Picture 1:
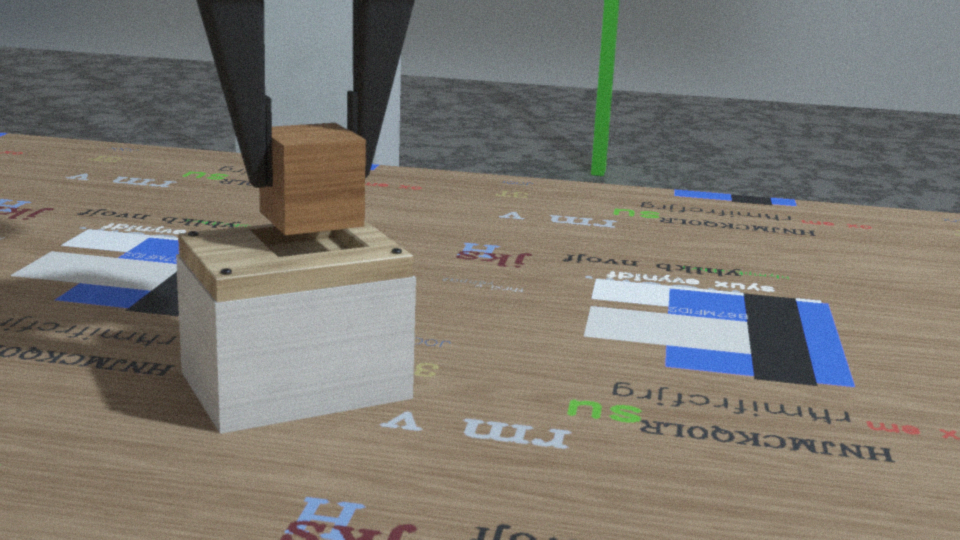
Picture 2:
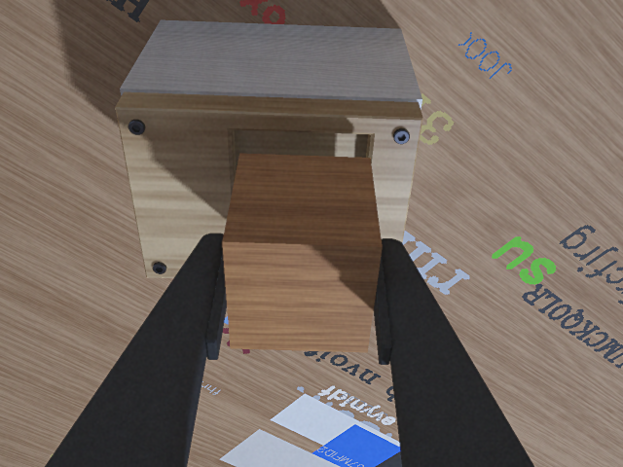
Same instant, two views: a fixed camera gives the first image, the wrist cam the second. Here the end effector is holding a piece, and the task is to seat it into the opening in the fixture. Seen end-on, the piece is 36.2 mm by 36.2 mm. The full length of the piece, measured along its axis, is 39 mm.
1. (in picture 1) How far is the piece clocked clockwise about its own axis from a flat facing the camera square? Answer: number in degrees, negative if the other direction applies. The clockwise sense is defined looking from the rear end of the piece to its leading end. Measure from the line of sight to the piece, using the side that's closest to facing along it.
-19

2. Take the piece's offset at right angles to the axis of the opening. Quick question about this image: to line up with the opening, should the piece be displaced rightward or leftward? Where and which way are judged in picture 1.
It should be displaced leftward.

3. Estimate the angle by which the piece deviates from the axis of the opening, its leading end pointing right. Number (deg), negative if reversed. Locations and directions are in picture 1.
0
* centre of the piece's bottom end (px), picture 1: [311, 219]
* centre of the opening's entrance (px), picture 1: [308, 237]
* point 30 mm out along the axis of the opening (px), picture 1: [308, 172]
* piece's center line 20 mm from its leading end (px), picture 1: [311, 175]
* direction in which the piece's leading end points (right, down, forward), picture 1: [-0.04, 0.94, 0.33]
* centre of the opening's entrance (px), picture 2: [299, 191]
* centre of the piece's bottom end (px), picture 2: [303, 208]
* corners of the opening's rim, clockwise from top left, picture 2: [230, 131], [371, 136], [359, 244], [236, 240]
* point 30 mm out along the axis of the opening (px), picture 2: [296, 255]
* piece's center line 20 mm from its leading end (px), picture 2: [302, 252]
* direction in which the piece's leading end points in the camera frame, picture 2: [0.01, -0.62, 0.78]
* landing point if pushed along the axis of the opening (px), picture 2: [304, 192]
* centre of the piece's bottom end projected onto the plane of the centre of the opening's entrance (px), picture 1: [311, 237]
